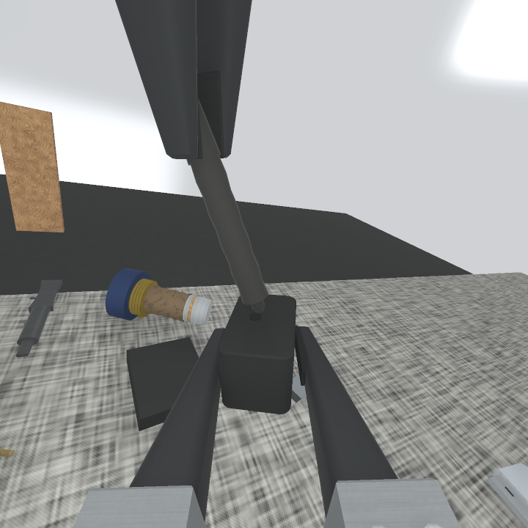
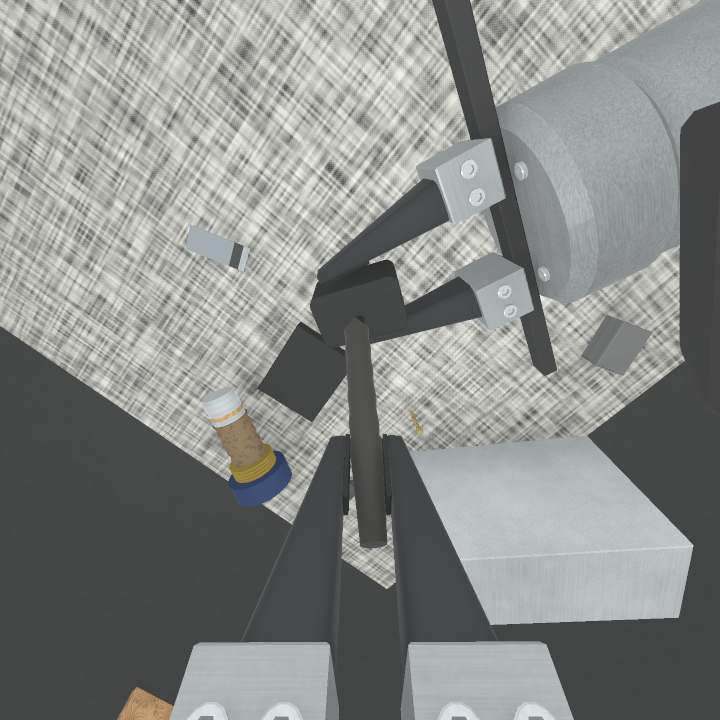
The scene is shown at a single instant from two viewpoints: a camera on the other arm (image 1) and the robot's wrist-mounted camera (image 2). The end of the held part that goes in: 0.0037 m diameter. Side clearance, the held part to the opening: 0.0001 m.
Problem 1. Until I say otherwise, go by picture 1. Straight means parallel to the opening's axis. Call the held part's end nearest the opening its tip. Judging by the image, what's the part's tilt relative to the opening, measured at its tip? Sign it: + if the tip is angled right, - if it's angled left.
18.1°
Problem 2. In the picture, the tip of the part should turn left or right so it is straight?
left
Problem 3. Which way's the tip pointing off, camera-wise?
Toward the camera.
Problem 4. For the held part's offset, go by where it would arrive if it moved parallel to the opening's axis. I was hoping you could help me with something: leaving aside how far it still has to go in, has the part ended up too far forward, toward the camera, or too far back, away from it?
back
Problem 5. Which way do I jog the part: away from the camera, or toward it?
toward
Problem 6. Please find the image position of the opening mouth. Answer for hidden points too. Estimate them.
(255, 317)
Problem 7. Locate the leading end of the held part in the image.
(260, 311)
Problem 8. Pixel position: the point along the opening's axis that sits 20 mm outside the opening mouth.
(254, 253)
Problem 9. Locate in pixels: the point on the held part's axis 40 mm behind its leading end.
(209, 173)
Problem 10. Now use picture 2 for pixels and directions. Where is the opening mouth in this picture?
(359, 321)
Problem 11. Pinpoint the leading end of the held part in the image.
(355, 320)
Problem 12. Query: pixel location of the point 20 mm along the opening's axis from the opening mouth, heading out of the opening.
(359, 351)
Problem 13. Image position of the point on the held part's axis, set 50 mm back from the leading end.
(367, 465)
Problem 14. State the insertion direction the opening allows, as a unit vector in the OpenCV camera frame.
[0.01, -0.53, 0.85]
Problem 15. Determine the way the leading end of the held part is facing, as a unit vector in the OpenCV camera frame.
[-0.06, -0.76, 0.64]
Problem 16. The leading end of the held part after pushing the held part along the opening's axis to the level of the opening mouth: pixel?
(355, 318)
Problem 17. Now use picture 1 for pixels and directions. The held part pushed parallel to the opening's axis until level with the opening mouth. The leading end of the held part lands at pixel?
(260, 315)
